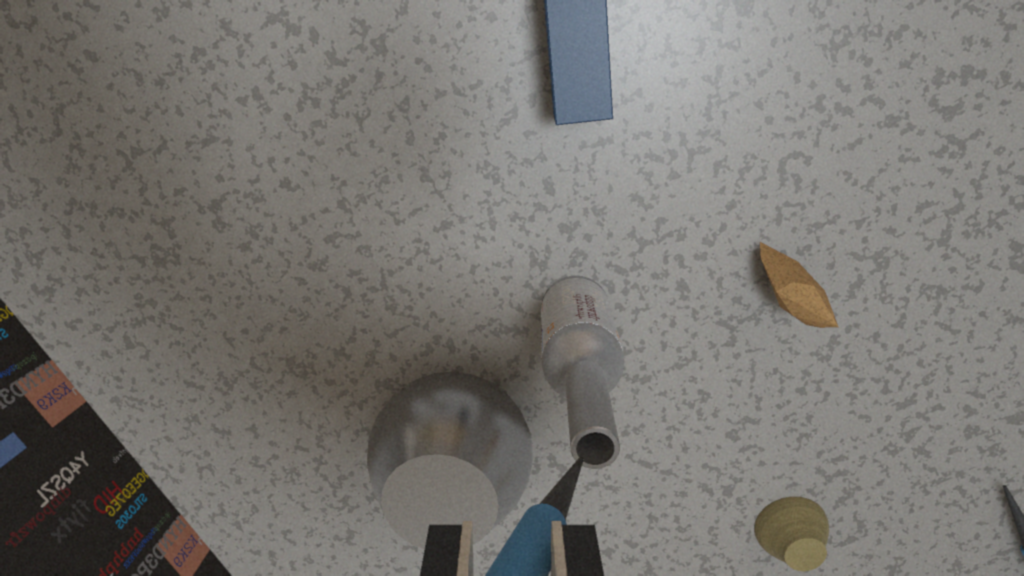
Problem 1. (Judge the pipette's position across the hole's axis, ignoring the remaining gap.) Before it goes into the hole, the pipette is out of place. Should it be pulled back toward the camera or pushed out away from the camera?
Pulled back

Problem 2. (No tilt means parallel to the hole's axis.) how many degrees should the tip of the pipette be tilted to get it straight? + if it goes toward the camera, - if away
+16°

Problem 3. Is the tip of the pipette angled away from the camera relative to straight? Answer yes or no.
yes

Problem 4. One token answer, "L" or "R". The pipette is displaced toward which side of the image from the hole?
L

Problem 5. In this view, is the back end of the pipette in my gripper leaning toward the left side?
Yes
